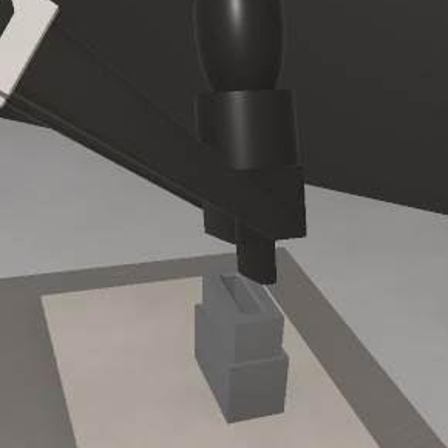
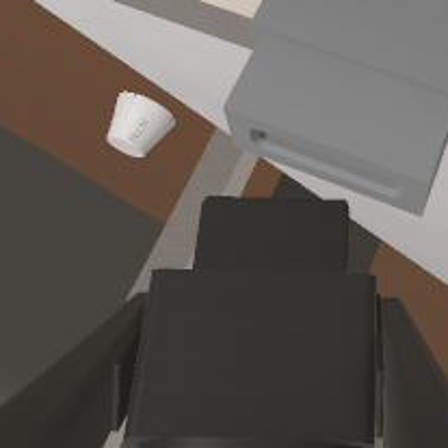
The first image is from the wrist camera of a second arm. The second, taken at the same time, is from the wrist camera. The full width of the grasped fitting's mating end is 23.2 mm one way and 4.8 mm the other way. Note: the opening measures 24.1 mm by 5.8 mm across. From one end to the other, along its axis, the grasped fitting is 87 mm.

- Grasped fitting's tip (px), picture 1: [256, 278]
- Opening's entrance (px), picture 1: [242, 292]
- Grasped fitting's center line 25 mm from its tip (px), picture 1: [251, 195]
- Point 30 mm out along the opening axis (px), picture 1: [246, 204]
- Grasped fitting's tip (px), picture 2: [277, 202]
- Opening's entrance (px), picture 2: [324, 163]
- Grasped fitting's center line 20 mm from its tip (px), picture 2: [265, 340]
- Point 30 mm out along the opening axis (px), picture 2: [242, 357]
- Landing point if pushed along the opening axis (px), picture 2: [296, 159]
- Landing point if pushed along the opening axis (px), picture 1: [255, 299]

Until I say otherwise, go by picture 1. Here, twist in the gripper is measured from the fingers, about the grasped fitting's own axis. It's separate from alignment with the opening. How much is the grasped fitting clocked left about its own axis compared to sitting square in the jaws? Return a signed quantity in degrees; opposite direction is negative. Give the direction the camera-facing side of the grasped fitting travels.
0

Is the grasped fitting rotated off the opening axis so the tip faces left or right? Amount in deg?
7° right

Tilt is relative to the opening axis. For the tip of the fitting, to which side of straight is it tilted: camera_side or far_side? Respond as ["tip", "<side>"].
["tip", "camera_side"]

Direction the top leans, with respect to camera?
Away from the camera.

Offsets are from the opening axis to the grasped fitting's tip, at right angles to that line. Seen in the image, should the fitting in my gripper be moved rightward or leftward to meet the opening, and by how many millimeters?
Leftward, 4.3 mm

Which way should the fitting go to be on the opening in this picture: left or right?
left

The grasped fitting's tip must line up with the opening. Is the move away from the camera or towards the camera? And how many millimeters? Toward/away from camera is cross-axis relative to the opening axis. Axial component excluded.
3.7 mm away

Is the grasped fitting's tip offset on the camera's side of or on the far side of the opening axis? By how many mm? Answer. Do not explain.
3.7 mm to the camera's side

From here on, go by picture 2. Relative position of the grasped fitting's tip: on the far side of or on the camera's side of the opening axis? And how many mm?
3.6 mm to the far side

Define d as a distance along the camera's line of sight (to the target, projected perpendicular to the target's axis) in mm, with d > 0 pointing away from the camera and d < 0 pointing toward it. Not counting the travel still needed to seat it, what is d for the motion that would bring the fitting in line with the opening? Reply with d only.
-3.6
